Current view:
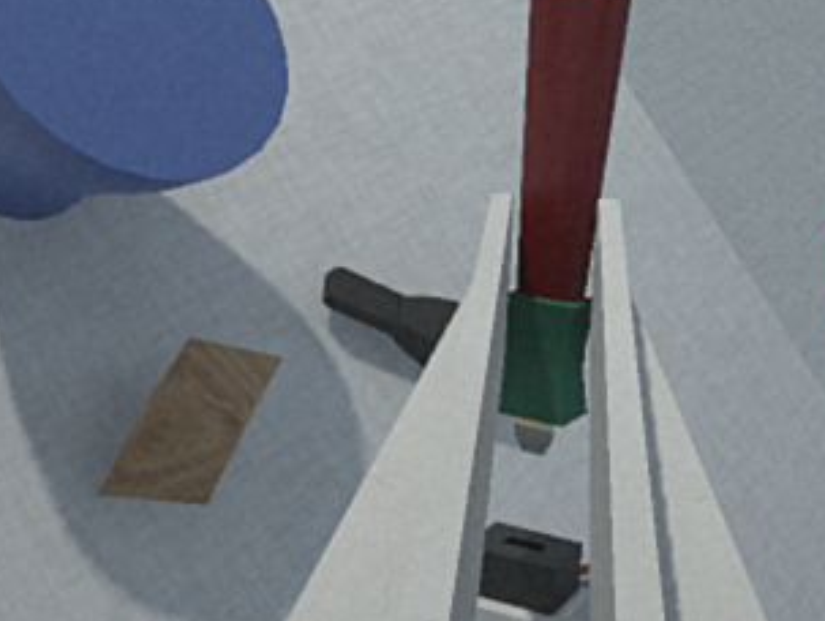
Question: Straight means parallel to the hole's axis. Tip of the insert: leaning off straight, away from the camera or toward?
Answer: Toward
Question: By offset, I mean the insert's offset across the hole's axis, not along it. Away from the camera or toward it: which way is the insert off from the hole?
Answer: toward
